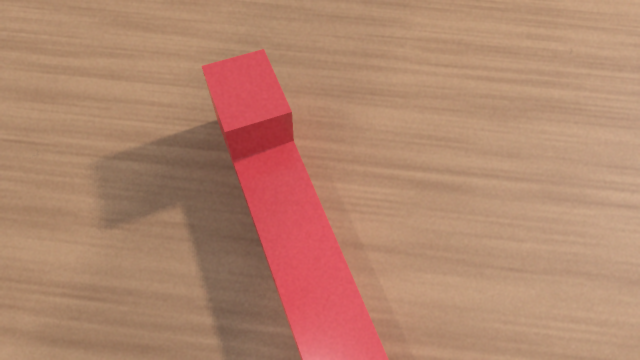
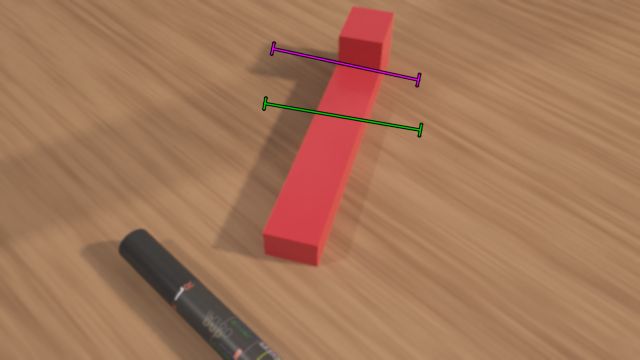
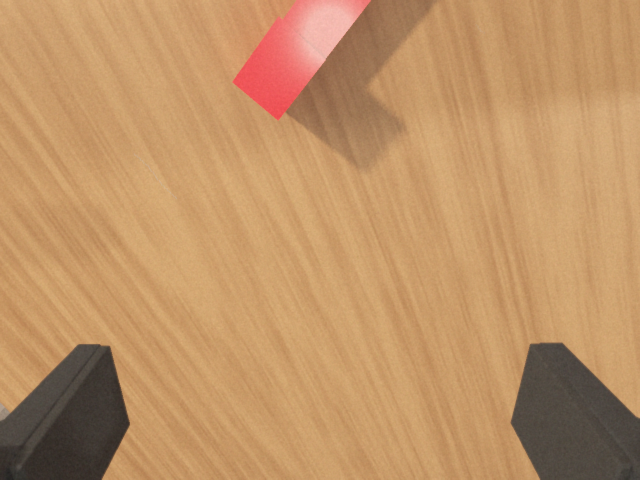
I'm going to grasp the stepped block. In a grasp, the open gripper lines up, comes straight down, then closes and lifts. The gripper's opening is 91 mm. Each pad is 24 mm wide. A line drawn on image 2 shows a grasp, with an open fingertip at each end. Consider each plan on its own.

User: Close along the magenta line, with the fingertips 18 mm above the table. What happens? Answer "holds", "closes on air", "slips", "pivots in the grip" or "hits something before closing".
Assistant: holds

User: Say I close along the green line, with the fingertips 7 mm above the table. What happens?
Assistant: It's held firmly, and lifts cleanly.
